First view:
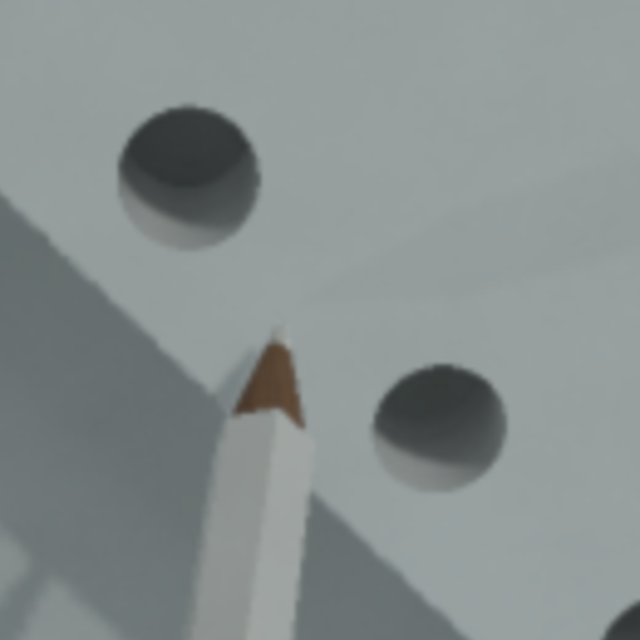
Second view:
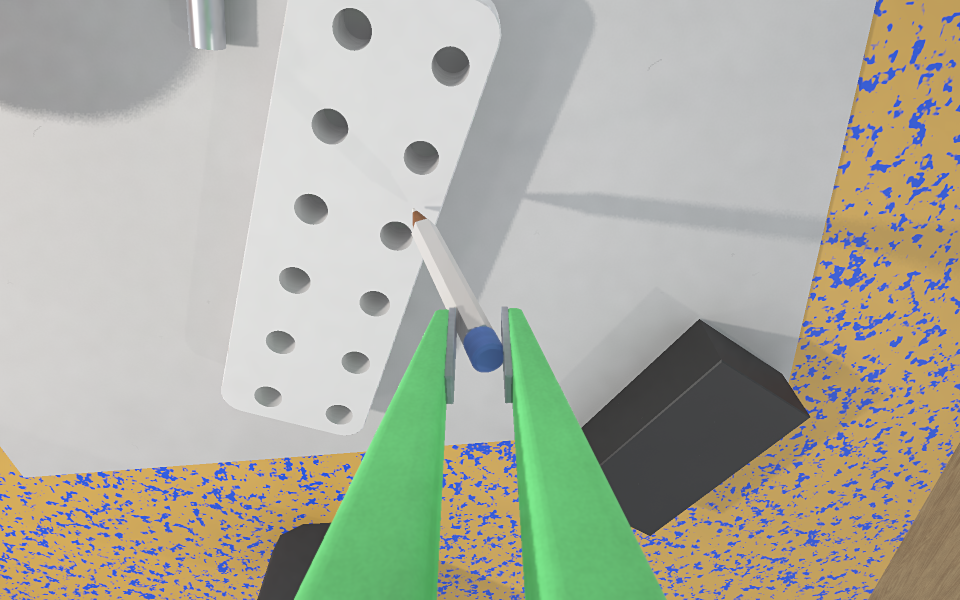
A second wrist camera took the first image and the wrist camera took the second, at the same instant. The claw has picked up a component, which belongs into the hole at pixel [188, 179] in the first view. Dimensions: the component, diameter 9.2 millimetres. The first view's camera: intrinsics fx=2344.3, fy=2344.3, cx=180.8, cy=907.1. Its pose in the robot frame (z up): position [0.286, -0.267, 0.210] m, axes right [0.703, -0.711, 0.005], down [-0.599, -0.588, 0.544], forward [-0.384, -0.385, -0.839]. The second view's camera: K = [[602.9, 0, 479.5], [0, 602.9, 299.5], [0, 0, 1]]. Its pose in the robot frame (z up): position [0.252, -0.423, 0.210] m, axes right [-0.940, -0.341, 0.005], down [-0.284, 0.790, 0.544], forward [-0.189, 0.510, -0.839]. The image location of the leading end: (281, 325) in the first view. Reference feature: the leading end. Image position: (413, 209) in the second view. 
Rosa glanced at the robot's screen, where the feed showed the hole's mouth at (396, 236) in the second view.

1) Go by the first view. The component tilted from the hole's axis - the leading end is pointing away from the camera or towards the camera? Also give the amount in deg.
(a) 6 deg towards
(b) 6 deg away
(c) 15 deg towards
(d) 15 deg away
c
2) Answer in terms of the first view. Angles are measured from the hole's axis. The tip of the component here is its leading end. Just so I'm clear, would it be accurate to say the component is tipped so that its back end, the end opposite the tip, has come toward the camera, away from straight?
No
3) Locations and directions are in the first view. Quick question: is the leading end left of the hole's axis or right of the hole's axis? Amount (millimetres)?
7.4 mm right
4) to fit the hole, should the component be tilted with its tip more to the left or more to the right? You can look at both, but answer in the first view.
left
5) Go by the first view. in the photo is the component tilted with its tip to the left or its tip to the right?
right
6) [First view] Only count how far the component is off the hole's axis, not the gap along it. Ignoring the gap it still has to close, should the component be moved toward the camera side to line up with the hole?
Yes
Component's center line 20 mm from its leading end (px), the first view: (262, 458)
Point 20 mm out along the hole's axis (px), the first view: (190, 247)
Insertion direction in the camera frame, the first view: [0.00, -0.54, 0.84]
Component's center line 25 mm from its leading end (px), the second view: (427, 237)
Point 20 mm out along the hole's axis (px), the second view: (390, 261)
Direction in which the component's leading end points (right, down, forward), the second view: [-0.29, -0.52, 0.81]
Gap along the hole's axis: 3.1 mm
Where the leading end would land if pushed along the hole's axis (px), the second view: (414, 205)
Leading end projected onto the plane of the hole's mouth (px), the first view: (279, 314)
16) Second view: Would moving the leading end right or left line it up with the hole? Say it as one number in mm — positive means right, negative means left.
-4.0
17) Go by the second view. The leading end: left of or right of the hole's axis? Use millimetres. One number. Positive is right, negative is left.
4.0
